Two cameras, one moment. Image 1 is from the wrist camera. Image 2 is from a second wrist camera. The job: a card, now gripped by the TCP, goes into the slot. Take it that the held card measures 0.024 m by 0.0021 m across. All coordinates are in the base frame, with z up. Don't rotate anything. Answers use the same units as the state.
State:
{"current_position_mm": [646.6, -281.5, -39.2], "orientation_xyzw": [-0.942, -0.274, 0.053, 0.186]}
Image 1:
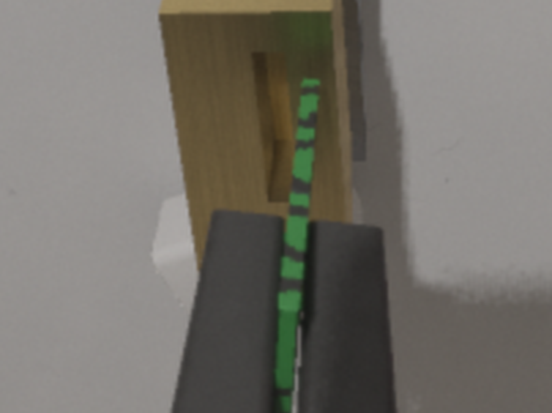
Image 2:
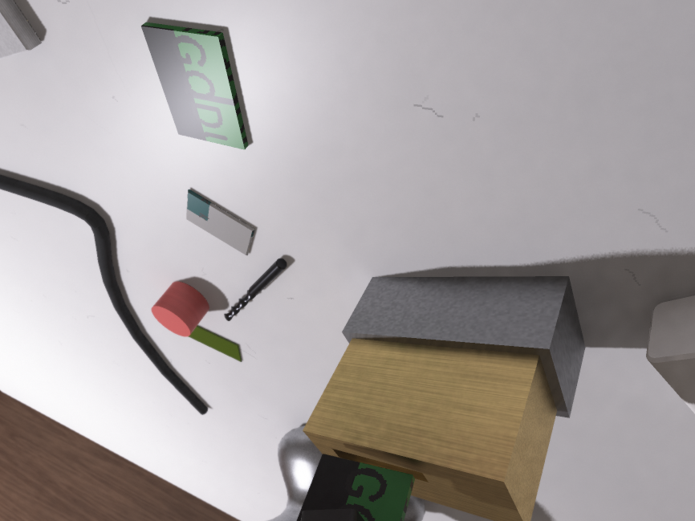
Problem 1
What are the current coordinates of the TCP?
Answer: [646.6, -281.5, -39.2]
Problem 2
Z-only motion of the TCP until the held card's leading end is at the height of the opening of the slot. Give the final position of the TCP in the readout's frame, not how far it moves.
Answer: [646.6, -281.5, -41.8]
